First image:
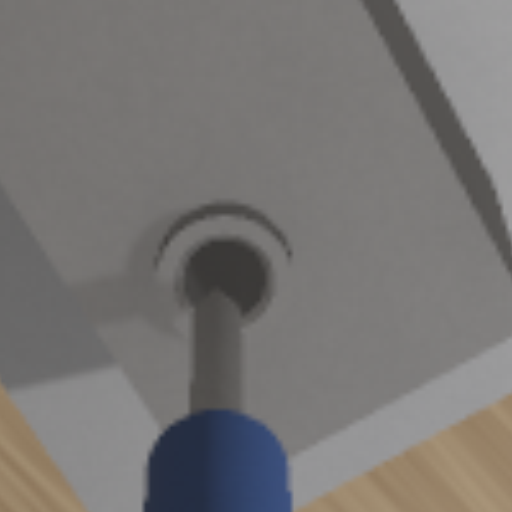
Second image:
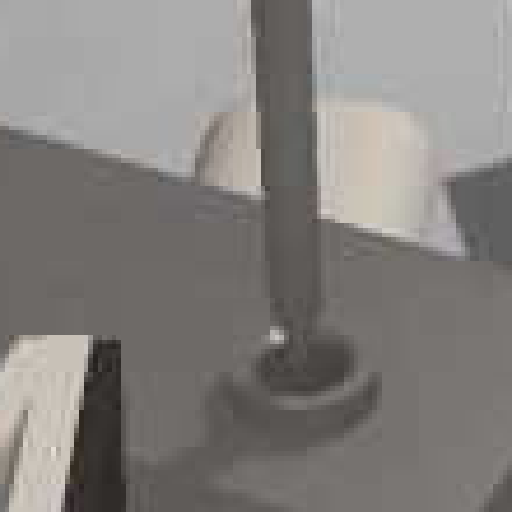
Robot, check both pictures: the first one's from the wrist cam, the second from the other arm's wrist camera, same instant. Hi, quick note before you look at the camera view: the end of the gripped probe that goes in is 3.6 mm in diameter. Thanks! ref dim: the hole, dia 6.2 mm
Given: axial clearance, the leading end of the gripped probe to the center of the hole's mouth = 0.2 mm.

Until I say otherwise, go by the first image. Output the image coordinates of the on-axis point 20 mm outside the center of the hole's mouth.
(226, 389)
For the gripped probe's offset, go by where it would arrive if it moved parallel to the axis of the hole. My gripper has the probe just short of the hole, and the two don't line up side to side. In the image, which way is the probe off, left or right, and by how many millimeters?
Left, 1 mm
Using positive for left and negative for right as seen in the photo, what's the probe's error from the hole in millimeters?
+1 mm
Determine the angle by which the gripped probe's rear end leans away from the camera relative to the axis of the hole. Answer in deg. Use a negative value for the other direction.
0
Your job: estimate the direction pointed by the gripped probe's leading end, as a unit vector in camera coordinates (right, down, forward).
[0.00, -0.56, 0.83]
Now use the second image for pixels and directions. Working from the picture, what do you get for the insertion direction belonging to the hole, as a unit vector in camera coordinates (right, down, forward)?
[0.04, 0.81, 0.58]
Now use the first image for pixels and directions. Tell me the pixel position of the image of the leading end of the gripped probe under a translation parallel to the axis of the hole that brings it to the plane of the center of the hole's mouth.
(216, 291)
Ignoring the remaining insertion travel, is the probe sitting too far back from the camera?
Yes.
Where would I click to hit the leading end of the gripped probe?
(216, 292)
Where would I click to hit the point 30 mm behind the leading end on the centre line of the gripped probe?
(217, 461)
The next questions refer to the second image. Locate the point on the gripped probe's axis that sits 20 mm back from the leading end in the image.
(286, 115)
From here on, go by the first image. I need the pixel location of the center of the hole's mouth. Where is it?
(224, 283)
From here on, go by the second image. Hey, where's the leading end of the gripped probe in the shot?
(298, 366)
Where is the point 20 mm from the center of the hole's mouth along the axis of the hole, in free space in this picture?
(289, 109)
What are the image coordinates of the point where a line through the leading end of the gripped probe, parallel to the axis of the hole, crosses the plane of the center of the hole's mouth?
(298, 368)
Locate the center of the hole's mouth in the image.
(301, 359)
